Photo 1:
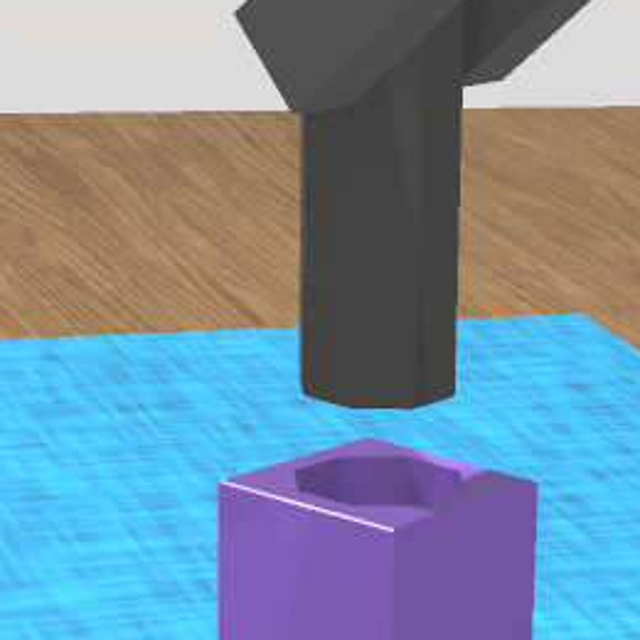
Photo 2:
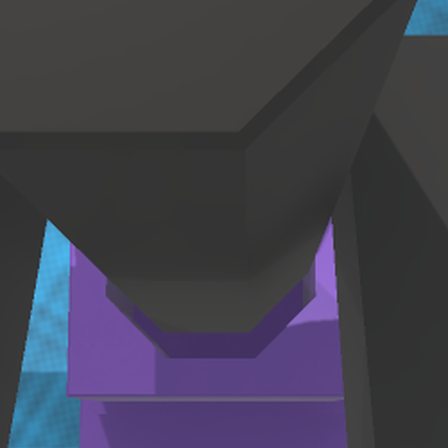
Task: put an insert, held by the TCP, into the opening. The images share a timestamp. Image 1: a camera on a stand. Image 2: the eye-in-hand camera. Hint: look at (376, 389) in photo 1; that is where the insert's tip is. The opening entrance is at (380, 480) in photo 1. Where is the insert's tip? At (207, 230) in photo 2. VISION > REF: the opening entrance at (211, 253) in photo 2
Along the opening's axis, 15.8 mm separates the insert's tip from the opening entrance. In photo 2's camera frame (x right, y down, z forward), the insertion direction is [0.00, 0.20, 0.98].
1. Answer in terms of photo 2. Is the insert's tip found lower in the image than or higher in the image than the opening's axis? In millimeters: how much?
higher, 1.0 mm

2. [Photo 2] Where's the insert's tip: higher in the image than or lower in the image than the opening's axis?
higher

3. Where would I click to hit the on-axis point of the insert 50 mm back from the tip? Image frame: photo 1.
(381, 89)

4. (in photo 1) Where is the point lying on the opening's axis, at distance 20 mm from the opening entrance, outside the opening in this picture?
(382, 365)

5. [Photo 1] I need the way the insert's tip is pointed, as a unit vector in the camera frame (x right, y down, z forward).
[-0.07, 0.93, 0.35]

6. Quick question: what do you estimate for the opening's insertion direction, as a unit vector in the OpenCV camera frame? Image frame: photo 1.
[-0.08, 0.93, 0.35]

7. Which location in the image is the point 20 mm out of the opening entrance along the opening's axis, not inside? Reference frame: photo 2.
(207, 234)

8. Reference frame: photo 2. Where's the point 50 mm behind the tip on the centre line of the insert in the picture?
(190, 158)

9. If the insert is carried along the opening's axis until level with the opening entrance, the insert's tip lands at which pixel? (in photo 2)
(210, 245)

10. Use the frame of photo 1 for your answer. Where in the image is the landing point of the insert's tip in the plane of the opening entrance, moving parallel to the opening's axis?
(375, 479)
